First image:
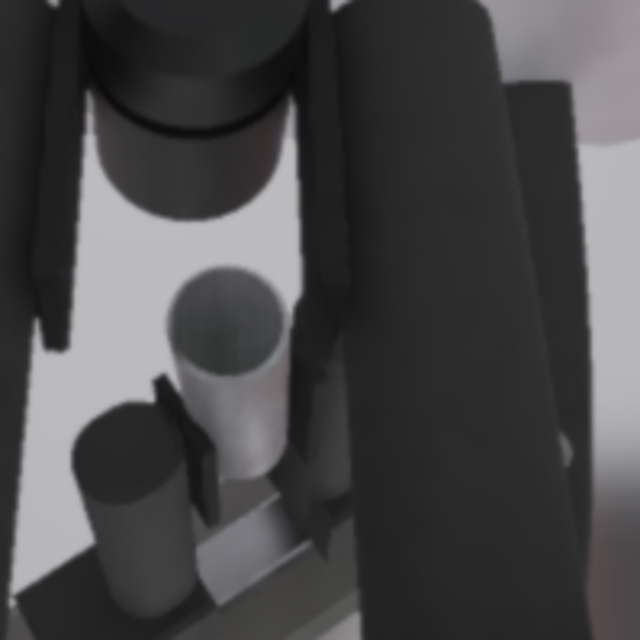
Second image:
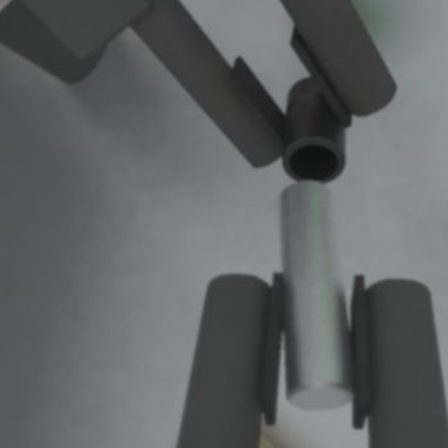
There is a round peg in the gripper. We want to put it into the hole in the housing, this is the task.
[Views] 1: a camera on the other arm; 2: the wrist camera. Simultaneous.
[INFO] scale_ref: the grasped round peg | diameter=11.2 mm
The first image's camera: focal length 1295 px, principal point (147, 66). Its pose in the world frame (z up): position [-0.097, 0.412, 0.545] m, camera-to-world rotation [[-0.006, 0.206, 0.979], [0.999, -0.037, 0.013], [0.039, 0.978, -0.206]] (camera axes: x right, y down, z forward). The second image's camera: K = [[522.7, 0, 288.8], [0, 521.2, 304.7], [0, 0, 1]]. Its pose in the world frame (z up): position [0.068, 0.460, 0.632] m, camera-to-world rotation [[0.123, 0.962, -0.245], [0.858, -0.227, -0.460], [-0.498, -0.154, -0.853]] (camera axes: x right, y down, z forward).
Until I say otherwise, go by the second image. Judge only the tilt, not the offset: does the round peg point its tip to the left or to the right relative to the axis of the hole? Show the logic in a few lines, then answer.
Tip at (305, 198)
30 mm back along its center line: (316, 329)
If it were straight, that would be at (299, 330)
The difference has a component of 16.3 px to the right
At about 5.87 px/mm, that's 16.3 / 5.87 = 2.8 mm
Its rear end leans asin(2.8 / 30) = 5° that way, so its tip points to the left
Final answer: left
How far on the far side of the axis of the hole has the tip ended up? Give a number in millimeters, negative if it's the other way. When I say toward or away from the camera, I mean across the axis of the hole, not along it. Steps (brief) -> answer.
The second image: tip at (305, 198), hole at (313, 163)
The first image: tip at (227, 321), hole at (188, 138)
Let g be the gap along the axis, d the offset away from the second image's camera, and s the offset to the right in the second image
s ≈ -1.3 mm
In the second image it looks 6.8 mm out along the axis: 0.69 g + 0.72 d + 0.01 s = 6.8
In the first image it looks 16.3 mm out along the axis: 0.47 g - 0.72 d - 0.51 s = 16.3
Solving: g = 19.4 mm, d = -9.1 mm
Final answer: -9.1
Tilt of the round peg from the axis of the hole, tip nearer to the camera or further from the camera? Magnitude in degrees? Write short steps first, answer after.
If it were straight, the round peg would be seen about 47° from end-on
It's seen about 47° from end-on
Its rear end leans 47 - 47 = 0°
Final answer: 0°
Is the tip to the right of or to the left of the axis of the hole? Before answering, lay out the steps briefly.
Tip at (305, 198), hole at (313, 163)
Gap along the axis ≈ 19.3 mm
Pushed straight in, it lands at (308, 132)
Its miss has a component of 6.0 px to the left
Scale that way ≈ 4.41 px/mm
Offset = 6.0 / 4.41 = 1.4 mm
Final answer: left
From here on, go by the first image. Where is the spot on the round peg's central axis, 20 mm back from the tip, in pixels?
(233, 380)
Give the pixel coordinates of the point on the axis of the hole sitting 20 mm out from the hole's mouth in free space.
(184, 239)
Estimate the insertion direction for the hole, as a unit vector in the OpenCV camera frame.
[-0.01, -0.52, -0.85]
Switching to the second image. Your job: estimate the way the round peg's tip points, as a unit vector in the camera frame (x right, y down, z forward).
[-0.04, -0.85, 0.52]
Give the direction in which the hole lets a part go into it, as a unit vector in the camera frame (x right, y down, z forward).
[0.05, -0.85, 0.52]
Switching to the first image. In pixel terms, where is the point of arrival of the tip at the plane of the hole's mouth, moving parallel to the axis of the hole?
(238, 233)
